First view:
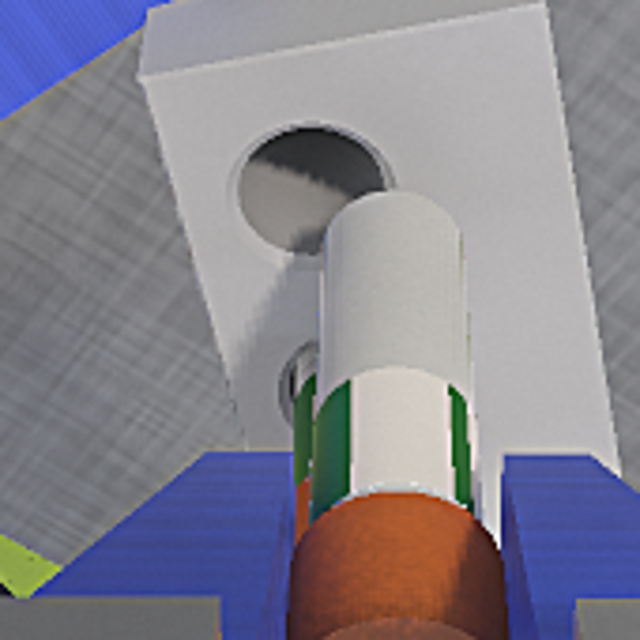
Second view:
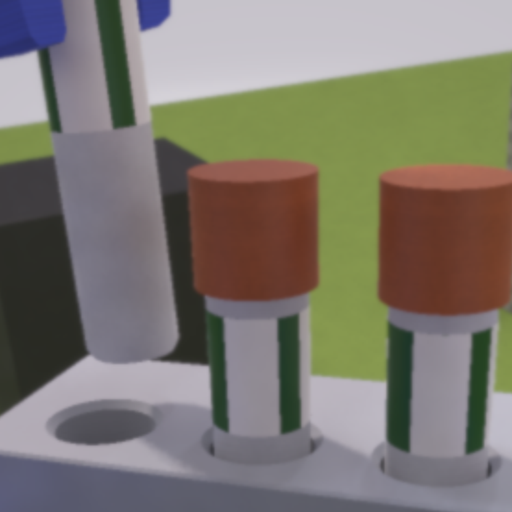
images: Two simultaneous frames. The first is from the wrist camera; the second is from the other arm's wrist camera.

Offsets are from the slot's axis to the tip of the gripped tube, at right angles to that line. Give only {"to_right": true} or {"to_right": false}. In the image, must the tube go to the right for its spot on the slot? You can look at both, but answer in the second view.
{"to_right": false}
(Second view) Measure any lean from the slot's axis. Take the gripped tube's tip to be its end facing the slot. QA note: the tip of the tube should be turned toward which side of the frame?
Left
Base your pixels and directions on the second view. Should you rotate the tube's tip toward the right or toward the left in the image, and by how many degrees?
Toward the left, 3.1°
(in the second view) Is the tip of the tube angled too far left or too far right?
Too far right
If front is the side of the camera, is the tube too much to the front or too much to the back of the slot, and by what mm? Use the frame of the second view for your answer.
Too much to the back, 4.8 mm.
